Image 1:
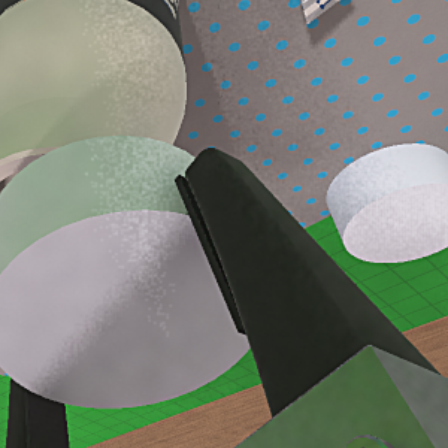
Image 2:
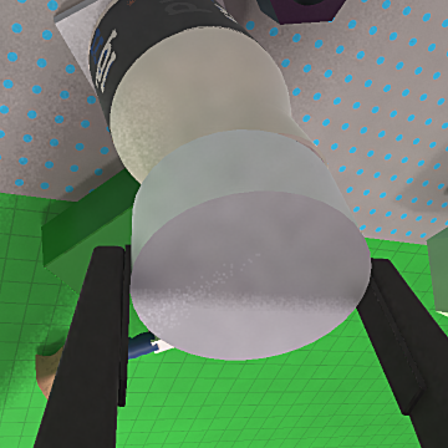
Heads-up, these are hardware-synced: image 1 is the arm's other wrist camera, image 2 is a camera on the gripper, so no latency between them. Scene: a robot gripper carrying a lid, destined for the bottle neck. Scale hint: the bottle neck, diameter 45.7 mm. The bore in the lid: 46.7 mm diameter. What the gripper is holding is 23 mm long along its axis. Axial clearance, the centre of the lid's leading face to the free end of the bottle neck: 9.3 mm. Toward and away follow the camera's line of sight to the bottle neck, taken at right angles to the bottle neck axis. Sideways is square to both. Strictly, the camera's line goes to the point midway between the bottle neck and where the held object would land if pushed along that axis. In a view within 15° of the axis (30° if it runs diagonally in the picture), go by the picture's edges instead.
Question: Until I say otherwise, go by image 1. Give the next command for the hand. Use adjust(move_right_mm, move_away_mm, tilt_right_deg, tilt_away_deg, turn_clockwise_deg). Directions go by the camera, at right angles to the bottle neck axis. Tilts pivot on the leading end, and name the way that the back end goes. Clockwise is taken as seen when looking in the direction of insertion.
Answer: adjust(-9.7, 6.5, -9, 11, 0)
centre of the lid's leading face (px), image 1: [105, 239]
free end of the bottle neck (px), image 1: [62, 223]
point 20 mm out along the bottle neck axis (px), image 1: [55, 295]
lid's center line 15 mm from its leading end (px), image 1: [117, 290]
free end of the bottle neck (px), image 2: [253, 205]
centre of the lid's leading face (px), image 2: [233, 218]
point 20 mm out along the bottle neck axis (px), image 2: [285, 257]
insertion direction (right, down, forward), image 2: [-0.24, -0.62, 0.75]
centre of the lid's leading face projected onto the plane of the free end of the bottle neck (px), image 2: [220, 195]
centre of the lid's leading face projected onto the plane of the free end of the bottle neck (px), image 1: [106, 207]
